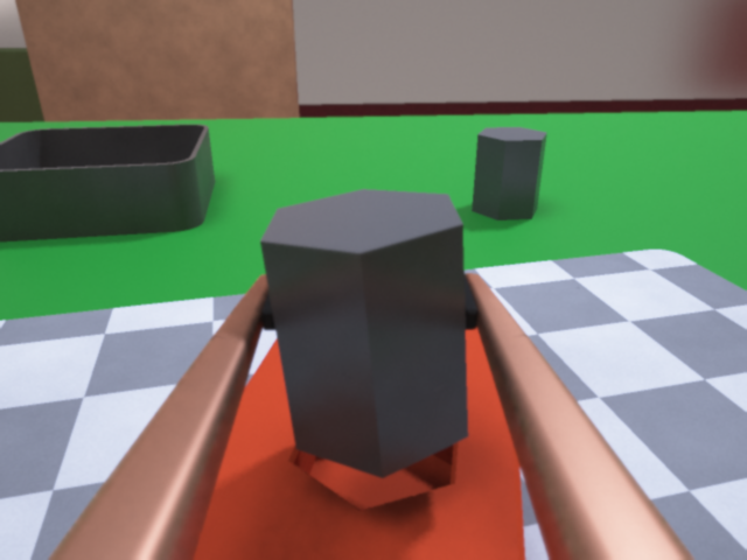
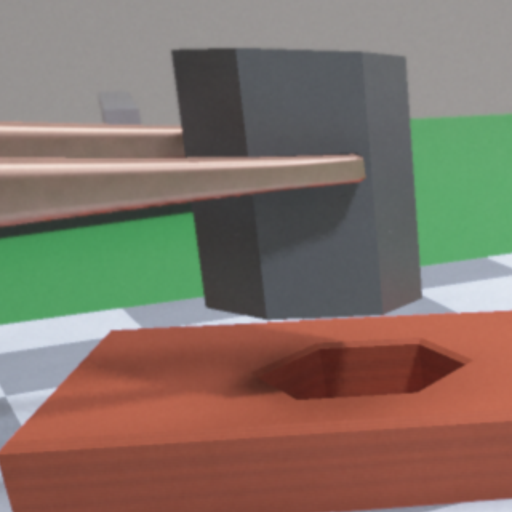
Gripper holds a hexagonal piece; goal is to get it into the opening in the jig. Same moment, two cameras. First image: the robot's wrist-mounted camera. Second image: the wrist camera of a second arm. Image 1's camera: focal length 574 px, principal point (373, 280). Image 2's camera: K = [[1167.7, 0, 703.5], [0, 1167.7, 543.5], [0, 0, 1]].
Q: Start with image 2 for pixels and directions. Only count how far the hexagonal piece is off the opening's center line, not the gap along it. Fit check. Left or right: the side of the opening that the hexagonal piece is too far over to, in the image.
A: Left

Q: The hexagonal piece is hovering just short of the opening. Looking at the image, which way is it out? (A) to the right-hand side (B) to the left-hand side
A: B

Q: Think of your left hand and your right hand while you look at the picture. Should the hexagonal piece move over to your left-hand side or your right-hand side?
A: It should move over to the right-hand side.

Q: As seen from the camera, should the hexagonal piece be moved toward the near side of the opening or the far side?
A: far

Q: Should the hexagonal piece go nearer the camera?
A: No

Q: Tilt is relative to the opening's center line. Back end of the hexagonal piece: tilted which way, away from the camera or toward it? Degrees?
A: Away from the camera, 5°

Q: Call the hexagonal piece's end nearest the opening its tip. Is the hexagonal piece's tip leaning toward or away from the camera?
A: It's leaning toward the camera.

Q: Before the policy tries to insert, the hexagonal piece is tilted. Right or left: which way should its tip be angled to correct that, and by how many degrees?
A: Right, 2 degrees
